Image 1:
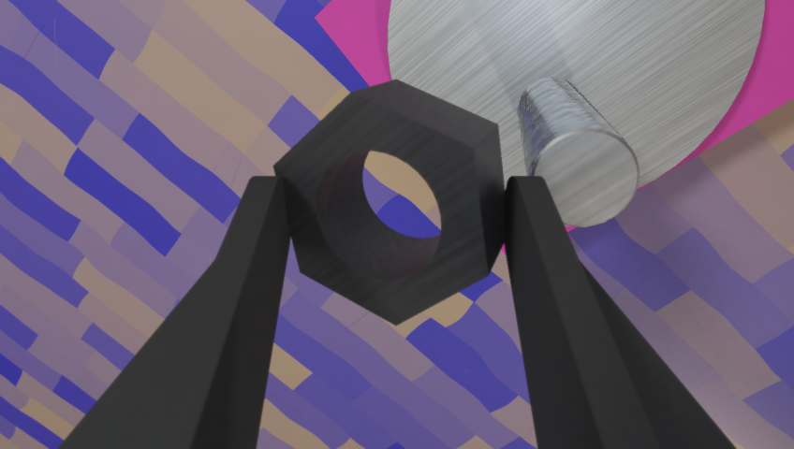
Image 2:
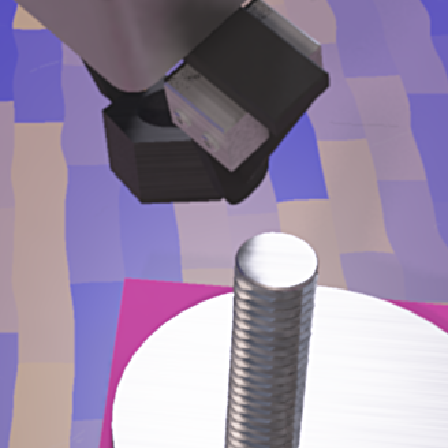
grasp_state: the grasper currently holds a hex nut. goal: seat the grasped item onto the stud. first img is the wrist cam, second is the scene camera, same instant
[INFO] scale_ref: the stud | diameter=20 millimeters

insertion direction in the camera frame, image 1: [0.19, -0.40, 0.90]
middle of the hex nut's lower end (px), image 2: [185, 167]
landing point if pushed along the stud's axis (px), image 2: [184, 196]
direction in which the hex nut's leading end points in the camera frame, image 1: [0.37, -0.36, 0.86]
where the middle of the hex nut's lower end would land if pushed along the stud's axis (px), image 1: [421, 169]
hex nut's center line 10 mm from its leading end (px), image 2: [181, 131]
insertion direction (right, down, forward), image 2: [0.04, 0.79, 0.61]
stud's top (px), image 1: [584, 180]
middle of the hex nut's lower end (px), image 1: [414, 185]
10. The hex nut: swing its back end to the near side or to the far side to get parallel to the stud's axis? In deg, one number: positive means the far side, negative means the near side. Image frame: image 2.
-8
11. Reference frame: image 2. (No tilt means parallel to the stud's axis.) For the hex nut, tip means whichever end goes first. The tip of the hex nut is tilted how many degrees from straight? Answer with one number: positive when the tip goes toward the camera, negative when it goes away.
+8°
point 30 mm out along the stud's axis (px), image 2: [285, 160]
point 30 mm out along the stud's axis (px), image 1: [619, 253]
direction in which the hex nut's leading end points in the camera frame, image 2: [0.14, 0.87, 0.47]
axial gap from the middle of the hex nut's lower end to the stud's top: 9.3 mm
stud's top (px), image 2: [276, 259]
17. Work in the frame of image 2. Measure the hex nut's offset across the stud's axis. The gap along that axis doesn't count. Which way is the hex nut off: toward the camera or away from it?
Away from the camera, 20.1 mm.
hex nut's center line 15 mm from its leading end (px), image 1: [380, 213]
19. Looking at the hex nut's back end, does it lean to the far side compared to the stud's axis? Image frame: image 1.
no
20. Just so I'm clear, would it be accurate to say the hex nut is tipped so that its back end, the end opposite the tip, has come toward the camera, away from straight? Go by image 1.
Yes
